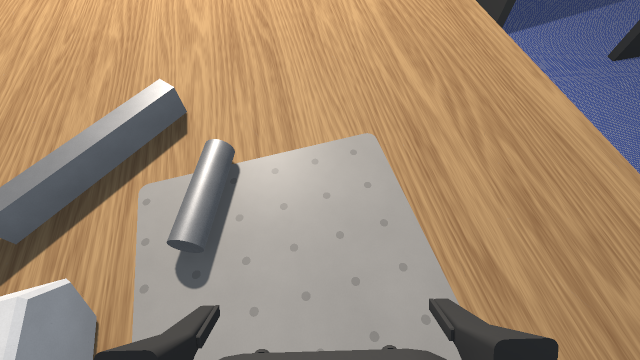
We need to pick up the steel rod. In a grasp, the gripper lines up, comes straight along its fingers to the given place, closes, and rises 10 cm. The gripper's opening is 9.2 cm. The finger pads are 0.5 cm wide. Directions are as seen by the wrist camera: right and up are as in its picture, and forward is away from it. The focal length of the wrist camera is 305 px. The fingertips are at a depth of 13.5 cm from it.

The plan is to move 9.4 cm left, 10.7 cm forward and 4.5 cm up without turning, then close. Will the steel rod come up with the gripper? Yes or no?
Yes

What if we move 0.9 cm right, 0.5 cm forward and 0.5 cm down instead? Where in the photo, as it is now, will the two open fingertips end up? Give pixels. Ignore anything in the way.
(243, 316) and (445, 310)
